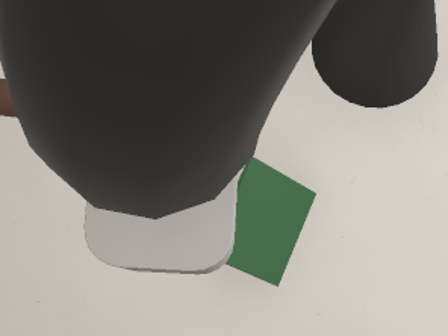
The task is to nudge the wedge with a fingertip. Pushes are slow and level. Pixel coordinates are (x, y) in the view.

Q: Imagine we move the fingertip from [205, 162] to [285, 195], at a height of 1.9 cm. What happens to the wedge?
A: It slides, and turns clockwise by about 40° (seen from above).
